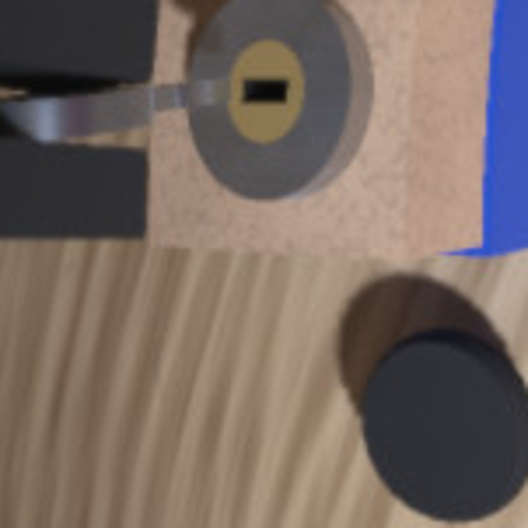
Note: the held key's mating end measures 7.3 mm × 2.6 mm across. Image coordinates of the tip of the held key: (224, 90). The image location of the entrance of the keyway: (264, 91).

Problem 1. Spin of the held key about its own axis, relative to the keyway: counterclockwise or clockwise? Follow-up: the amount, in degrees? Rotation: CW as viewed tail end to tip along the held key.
counterclockwise, 2°
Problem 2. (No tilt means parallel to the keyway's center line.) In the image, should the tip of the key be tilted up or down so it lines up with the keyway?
down
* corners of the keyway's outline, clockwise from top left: (243, 79), (288, 79), (287, 103), (241, 103)
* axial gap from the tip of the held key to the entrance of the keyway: 9.3 mm
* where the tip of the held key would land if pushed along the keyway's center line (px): (261, 93)
